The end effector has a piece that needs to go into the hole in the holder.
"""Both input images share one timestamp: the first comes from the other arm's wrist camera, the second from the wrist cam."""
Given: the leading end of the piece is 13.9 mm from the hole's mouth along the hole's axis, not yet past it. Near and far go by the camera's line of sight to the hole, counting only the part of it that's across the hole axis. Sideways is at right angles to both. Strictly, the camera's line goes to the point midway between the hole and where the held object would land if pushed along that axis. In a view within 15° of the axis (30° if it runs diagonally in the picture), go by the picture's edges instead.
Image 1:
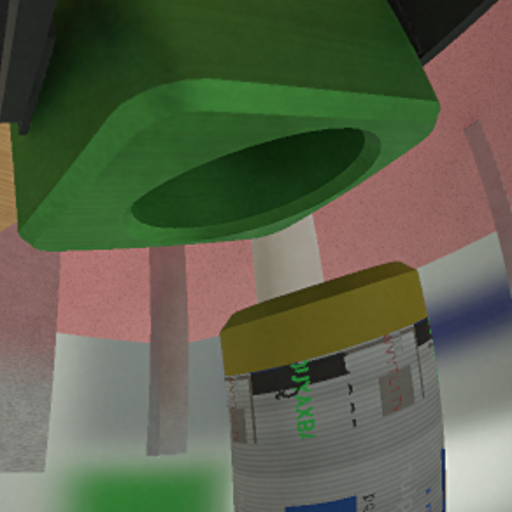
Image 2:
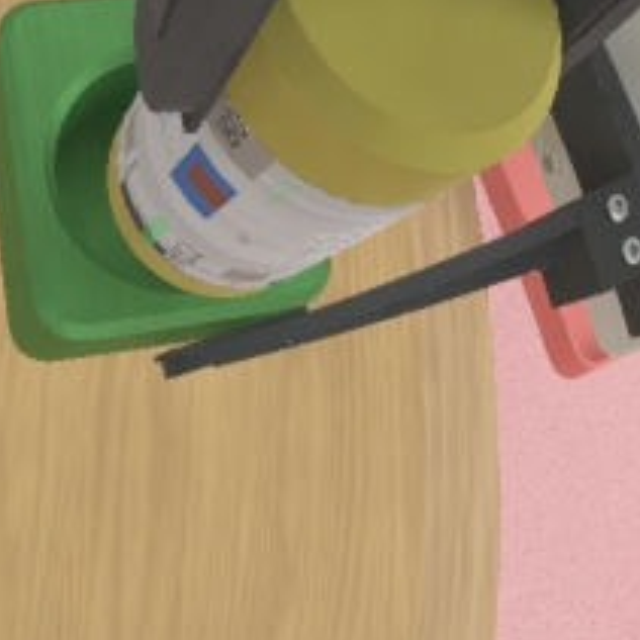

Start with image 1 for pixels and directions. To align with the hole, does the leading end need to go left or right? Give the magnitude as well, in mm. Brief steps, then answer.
Leading end at [316, 292], hole at [254, 197]
Gap along the axis ≈ 13.9 mm
Pushed straight in, it lands at [293, 195]
Its miss has a component of 38.6 px right
Scale that way ≈ 7.17 px/mm
Offset = 38.6 / 7.17 = 5.4 mm
Answer: 5.4 mm left
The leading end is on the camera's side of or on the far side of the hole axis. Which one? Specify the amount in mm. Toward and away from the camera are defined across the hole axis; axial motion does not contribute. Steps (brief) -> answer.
Image 1: leading end at [316, 292], hole at [254, 197]
Image 2: leading end at [214, 186], hole at [173, 163]
Let g be the gap along the axis, d the offset away from image 1's camera, and s the offset to the right in image 1
s ≈ 5.4 mm
In image 1 it looks 14.8 mm out along the axis: 0.96 g + 0.27 d - 0.01 s = 14.8
In image 2 it looks 1.2 mm out along the axis: 0.4 g - 0.91 d + 0.08 s = 1.2
Solving: g = 14.0 mm, d = 5.3 mm
Answer: 5.3 mm to the far side
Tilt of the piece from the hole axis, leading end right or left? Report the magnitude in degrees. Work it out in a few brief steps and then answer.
Leading end at [316, 292]
20 mm back along its center line: [337, 438]
If it were straight, that would be at [337, 438]
The difference has a component of 0.0 px left
At about 7.68 px/mm, that's 0.0 / 7.68 = 0.0 mm
Its back end leans asin(0.0 / 20) = 0° that way
Answer: 0°
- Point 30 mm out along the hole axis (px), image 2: [243, 78]
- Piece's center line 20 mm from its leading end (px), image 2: [272, 131]
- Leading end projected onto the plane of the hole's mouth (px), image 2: [183, 215]
